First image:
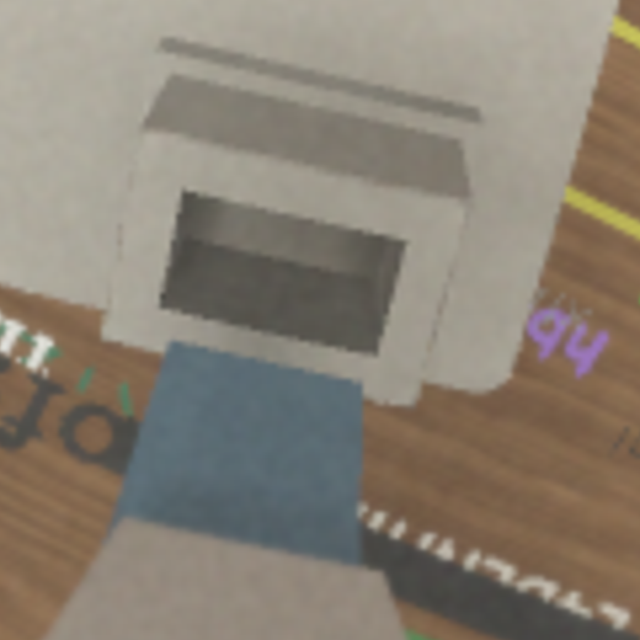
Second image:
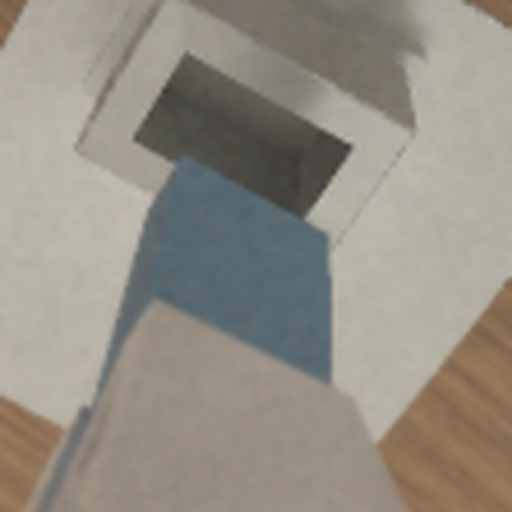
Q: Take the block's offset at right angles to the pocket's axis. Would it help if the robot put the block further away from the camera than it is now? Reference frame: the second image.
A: Yes

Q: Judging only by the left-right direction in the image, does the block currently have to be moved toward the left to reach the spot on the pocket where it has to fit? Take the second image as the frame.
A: Yes

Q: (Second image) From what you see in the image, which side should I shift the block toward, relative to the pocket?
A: The left

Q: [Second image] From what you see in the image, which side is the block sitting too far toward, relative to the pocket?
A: The right
